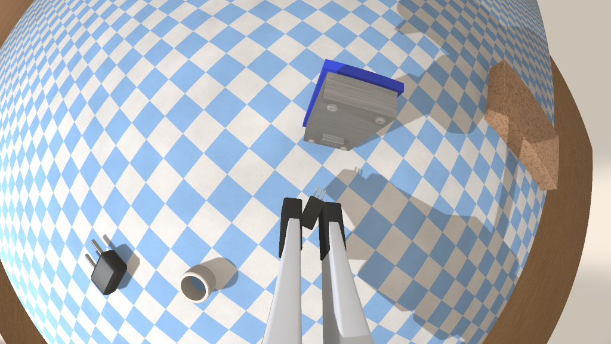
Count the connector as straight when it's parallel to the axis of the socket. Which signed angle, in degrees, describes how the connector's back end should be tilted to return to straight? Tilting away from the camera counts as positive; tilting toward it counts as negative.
+13°
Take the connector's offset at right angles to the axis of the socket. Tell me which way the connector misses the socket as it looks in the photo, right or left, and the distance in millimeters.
Left, 1 millimeter
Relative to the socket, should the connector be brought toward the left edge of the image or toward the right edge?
It should be brought toward the right edge.
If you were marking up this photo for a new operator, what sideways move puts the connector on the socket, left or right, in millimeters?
Right, 1 mm
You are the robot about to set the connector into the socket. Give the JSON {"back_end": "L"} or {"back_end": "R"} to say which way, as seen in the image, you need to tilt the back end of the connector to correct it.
{"back_end": "R"}
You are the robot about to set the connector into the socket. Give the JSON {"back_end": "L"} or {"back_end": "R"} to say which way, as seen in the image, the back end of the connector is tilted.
{"back_end": "L"}
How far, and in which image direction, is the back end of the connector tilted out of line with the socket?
13° to the left
